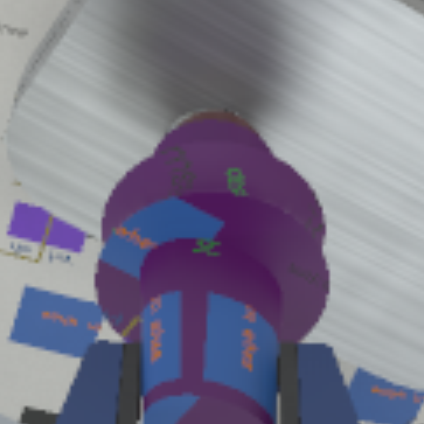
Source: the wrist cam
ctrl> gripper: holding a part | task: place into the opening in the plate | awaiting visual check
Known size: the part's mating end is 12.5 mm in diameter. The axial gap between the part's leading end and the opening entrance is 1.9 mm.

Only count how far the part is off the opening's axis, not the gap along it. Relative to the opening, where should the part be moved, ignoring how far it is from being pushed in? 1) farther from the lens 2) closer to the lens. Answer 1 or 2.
1
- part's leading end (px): (214, 146)
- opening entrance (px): (211, 150)
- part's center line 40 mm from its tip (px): (210, 357)
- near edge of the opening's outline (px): (212, 108)
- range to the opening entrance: 19.0 cm
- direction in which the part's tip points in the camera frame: [0.03, -0.44, 0.90]
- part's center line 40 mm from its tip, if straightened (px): (209, 357)
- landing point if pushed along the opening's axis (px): (215, 138)
